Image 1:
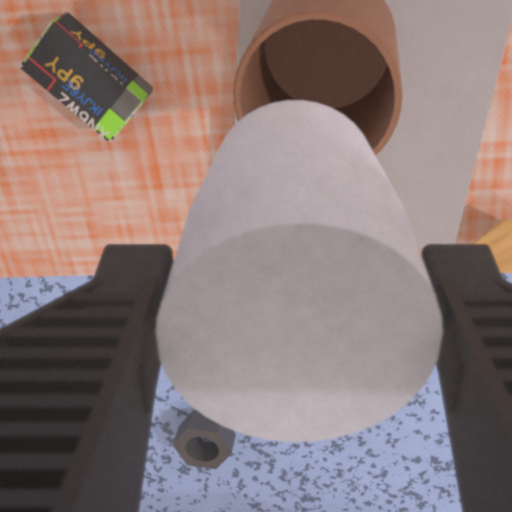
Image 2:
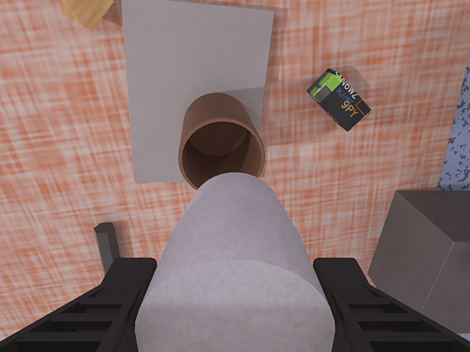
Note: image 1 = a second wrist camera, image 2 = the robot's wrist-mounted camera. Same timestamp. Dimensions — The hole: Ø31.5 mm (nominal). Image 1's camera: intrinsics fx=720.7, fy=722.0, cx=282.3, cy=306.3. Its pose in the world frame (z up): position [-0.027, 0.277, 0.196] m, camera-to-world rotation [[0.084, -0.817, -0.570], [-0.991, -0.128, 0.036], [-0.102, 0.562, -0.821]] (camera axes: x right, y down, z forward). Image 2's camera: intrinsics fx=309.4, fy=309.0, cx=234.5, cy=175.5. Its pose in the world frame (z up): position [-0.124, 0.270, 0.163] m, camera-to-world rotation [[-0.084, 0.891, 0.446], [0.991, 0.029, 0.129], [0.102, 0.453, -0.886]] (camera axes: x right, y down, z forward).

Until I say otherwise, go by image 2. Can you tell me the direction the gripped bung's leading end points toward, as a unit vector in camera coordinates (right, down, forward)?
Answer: [0.00, -0.40, 0.92]
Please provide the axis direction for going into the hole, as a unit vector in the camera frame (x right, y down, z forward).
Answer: [-0.10, -0.45, 0.89]
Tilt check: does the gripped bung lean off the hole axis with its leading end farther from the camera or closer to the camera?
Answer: farther
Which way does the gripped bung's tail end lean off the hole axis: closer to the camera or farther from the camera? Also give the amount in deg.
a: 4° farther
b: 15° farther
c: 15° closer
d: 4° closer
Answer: d
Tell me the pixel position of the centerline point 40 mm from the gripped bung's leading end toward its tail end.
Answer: x=235, y=334
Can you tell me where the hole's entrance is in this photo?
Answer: x=222, y=160
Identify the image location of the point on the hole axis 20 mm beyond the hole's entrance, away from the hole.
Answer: x=226, y=184
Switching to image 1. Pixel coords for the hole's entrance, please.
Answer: x=316, y=100
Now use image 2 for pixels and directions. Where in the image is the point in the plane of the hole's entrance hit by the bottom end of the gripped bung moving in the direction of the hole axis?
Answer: x=225, y=160
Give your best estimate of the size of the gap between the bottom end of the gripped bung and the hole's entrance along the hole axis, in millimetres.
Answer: 38 mm
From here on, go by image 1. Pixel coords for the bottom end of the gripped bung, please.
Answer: x=294, y=177
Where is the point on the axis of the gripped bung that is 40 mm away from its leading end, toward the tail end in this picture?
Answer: x=298, y=340
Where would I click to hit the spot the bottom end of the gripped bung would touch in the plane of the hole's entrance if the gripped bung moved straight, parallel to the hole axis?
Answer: x=310, y=100
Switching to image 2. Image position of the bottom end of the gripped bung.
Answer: x=235, y=213
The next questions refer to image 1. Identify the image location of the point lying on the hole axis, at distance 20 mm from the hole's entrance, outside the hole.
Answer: x=309, y=137
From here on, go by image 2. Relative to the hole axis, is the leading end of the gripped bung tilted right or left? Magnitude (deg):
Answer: right, 5°
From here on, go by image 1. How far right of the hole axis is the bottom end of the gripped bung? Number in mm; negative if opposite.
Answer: -1
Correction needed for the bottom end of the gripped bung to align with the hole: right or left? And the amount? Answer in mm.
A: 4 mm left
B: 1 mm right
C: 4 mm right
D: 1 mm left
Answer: B
